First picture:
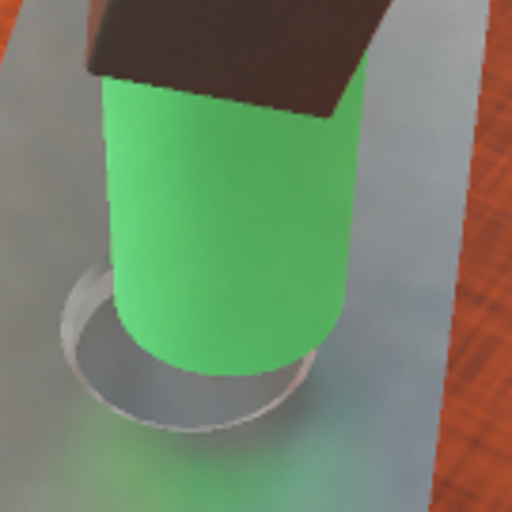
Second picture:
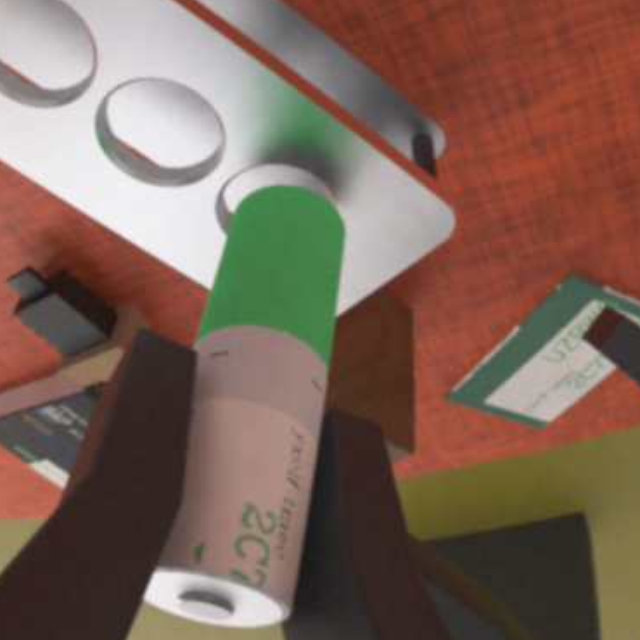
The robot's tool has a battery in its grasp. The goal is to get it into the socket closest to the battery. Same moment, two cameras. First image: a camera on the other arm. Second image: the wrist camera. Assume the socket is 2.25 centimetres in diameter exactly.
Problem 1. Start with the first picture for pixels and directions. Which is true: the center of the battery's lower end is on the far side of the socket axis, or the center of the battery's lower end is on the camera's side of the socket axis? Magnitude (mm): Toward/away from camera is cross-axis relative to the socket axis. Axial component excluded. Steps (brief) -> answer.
The first picture: leading end at (228, 291), socket at (189, 325)
The second picture: leading end at (288, 228), socket at (278, 214)
Let g be the gap along the axis, d the offset away from the first picture's camera, and s the offset to the right in the first picture
s ≈ 3.6 mm
In the first picture it looks 3.2 mm out along the axis: 0.62 g + 0.78 d - 0.01 s = 3.2
In the second picture it looks 2.1 mm out along the axis: 0.67 g - 0.3 d - 0.68 s = 2.1
Solving: g = 6.4 mm, d = -0.9 mm
Answer: camera's side, 0.9 mm
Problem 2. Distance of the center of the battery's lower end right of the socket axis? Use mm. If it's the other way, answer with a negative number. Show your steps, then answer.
Leading end at (228, 291), socket at (189, 325)
Gap along the axis ≈ 6.3 mm
Pushed straight in, it lands at (226, 334)
Its miss has a component of 37.6 px right
Scale that way ≈ 10.54 px/mm
Offset = 37.6 / 10.54 = 3.6 mm
Answer: 3.6
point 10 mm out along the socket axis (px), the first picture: (190, 257)
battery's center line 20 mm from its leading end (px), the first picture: (231, 128)
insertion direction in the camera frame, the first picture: [0.09, 0.59, 0.80]
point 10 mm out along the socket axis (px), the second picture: (272, 251)
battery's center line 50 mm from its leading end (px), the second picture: (237, 468)
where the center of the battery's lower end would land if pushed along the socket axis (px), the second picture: (291, 205)
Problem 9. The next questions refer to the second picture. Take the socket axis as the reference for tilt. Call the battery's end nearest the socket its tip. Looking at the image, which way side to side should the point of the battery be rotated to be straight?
Left
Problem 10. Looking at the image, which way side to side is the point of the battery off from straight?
Right
